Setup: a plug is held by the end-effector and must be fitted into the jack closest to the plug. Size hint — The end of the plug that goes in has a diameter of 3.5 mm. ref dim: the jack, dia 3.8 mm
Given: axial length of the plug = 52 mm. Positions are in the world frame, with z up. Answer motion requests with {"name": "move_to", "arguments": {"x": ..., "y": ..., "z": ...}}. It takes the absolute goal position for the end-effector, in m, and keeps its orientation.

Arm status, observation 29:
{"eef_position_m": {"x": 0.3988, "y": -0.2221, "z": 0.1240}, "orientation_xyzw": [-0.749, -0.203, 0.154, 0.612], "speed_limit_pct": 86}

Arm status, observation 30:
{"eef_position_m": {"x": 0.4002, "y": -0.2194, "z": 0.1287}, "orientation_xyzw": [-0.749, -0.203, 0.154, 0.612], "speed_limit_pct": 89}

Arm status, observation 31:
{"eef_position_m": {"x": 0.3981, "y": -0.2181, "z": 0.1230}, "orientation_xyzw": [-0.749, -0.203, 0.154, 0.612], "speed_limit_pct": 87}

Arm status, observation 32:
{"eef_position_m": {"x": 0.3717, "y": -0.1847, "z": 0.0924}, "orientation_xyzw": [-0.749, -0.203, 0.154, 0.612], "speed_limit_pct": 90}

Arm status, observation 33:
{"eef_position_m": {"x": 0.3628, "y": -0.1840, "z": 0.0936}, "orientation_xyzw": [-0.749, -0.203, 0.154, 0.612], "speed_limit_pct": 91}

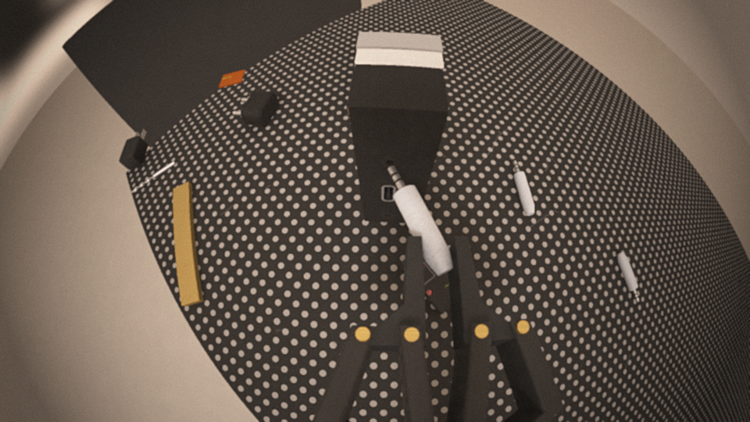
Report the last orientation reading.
[-0.749, -0.203, 0.154, 0.612]
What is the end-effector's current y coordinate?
-0.1840
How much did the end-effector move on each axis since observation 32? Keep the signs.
{"x": -0.0089, "y": 0.0007, "z": 0.0012}
